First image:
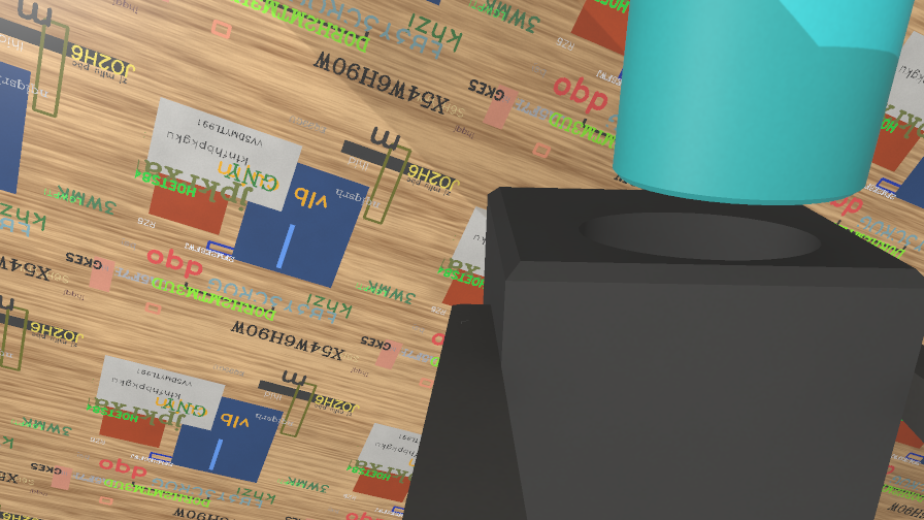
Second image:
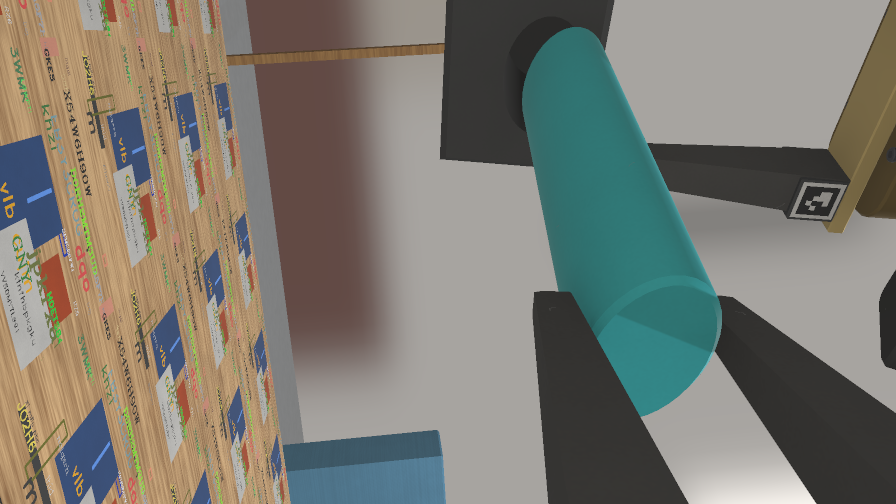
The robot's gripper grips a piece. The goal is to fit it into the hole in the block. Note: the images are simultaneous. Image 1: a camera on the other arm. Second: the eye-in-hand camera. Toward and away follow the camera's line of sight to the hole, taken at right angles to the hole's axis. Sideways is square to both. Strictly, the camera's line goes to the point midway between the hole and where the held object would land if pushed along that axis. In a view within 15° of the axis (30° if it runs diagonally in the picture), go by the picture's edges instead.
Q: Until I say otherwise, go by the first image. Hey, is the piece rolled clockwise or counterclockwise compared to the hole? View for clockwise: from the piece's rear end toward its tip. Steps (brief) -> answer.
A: Across its tip, its midline runs from (621, 175) to (850, 184)
Matched to the hole, that would run from (623, 179) to (844, 180)
So it's rolled about 6° clockwise
Final answer: Clockwise
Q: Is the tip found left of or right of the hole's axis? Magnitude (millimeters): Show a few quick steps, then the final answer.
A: Tip at (734, 180), hole at (697, 233)
Gap along the axis ≈ 10.4 mm
Pushed straight in, it lands at (724, 243)
Its miss has a component of 27.5 px right
Scale that way ≈ 6.41 px/mm
Offset = 27.5 / 6.41 = 4.3 mm
Final answer: Right, 4.3 mm
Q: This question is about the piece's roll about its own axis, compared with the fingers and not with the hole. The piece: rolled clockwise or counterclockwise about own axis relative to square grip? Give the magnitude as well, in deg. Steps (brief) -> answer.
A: Across its tip, its midline runs from (621, 175) to (850, 184)
Square in the fingers, that would run from (623, 179) to (844, 180)
So it's rolled about 6° clockwise
Final answer: Clockwise, 6°
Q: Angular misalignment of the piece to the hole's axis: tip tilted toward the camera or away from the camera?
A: Away
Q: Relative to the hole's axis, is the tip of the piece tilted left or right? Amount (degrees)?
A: Left, 1°
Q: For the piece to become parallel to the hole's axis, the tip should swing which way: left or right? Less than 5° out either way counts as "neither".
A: neither
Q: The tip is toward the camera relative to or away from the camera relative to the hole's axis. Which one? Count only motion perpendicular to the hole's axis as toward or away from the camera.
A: Toward
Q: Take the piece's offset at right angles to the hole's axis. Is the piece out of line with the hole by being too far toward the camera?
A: Yes
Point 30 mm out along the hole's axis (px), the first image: (724, 47)
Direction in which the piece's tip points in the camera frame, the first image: [-0.01, 0.90, 0.43]
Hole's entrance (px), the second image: (544, 79)
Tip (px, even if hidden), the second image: (562, 86)
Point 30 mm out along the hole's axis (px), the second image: (547, 122)
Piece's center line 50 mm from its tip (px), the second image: (590, 175)
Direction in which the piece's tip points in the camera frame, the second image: [-0.01, -0.63, 0.77]
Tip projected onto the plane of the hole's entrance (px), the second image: (561, 72)
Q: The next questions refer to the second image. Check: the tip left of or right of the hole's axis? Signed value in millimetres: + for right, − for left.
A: 5.4
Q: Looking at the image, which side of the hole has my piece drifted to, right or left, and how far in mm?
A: Right, 5.4 mm
